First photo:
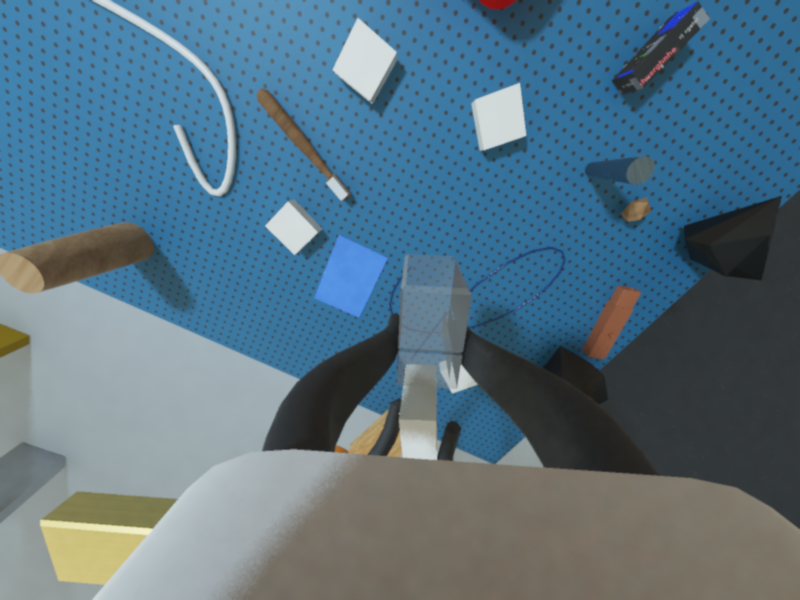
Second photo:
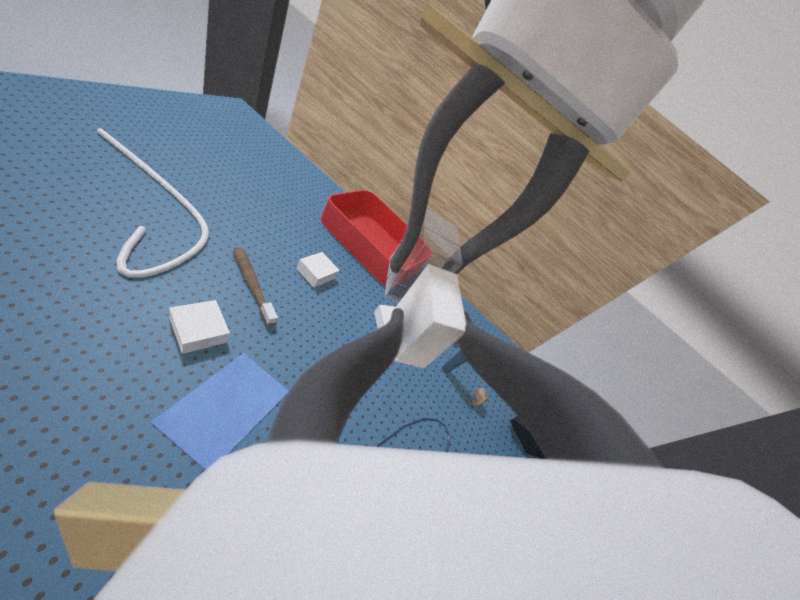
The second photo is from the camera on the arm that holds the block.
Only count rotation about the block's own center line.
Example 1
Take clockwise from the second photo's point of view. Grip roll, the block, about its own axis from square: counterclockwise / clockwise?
Clockwise

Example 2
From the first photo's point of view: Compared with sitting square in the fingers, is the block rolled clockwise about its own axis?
No

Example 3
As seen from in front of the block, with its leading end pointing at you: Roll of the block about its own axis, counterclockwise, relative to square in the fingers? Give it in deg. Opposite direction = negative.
25

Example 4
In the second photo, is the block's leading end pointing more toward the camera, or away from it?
Away
